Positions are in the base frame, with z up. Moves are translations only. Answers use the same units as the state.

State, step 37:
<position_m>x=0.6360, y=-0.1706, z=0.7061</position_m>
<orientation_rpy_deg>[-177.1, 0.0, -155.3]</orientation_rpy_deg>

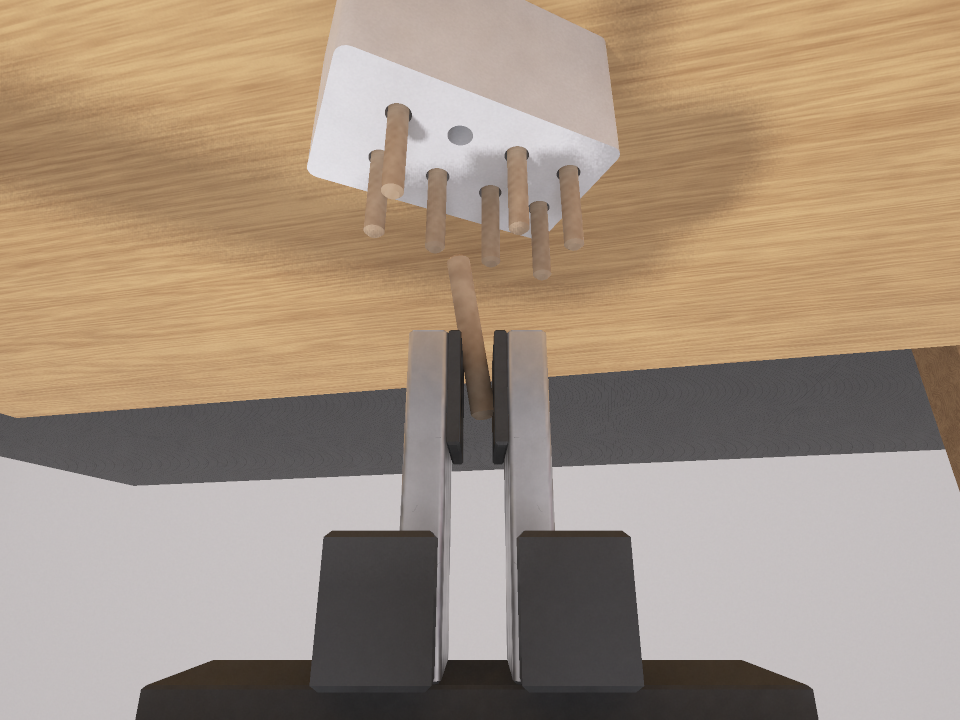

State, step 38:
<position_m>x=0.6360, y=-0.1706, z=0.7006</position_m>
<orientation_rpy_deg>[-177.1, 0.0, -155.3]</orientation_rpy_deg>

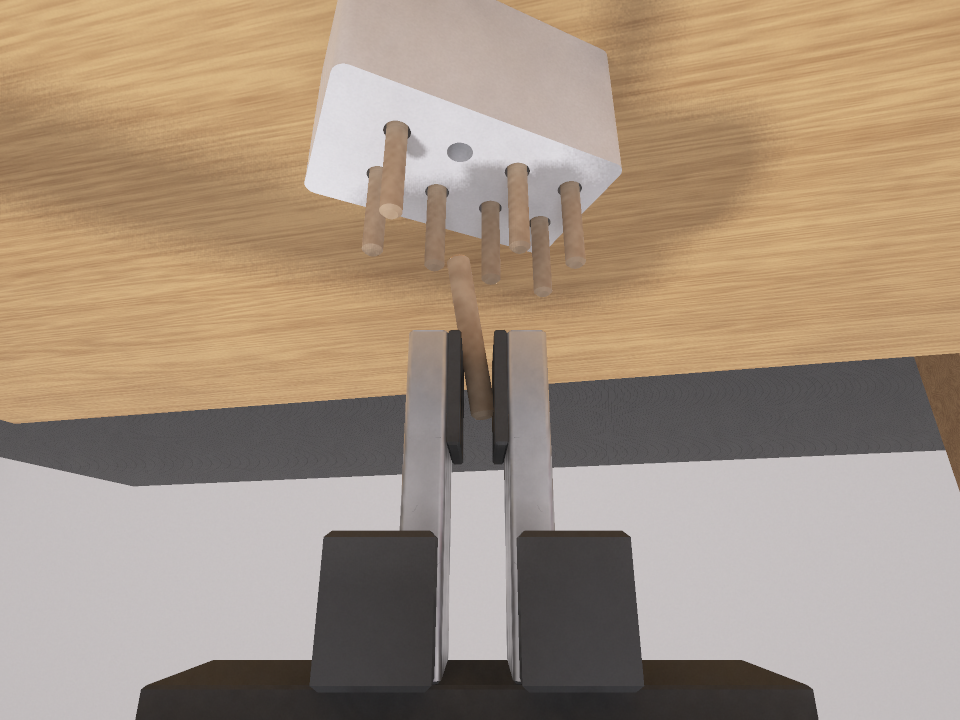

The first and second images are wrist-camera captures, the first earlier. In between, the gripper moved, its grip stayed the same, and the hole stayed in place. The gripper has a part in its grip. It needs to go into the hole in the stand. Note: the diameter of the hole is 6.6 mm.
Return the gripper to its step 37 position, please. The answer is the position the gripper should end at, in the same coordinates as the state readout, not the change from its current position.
x=0.6360, y=-0.1706, z=0.7061
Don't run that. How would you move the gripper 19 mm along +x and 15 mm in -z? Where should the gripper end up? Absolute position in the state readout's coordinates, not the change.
x=0.6550, y=-0.1706, z=0.6856
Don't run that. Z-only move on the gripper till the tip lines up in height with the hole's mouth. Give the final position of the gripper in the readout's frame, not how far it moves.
x=0.6360, y=-0.1706, z=0.6692
